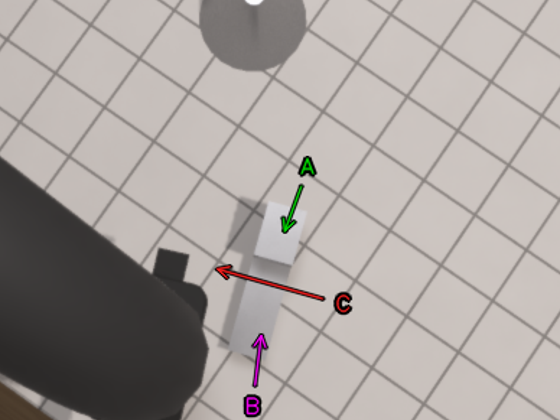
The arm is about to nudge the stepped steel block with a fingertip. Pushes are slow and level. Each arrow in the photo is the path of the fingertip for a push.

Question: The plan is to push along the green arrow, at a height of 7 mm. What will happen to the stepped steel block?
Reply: It slides along with almost no turn.
